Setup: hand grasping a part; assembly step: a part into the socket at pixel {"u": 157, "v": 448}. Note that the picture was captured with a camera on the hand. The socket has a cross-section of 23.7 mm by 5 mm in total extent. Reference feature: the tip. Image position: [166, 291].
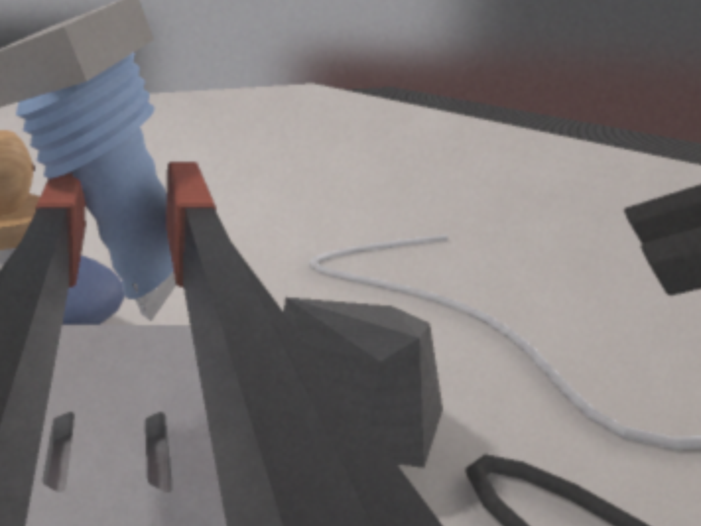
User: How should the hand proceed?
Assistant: Tilt the part's upper end 21° right and 3° to the far side, pivoting on its tip. Turn it 30° counterclockwise, as seen from its upper end. Shift the part 1.4 mm left and 10.4 mm to the near side. Then guide it straight in.

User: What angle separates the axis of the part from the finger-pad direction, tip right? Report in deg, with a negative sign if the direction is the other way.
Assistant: 21
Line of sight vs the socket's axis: 49°

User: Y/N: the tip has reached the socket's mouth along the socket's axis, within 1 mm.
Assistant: No
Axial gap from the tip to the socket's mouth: 32.1 mm
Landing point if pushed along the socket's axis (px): [164, 416]
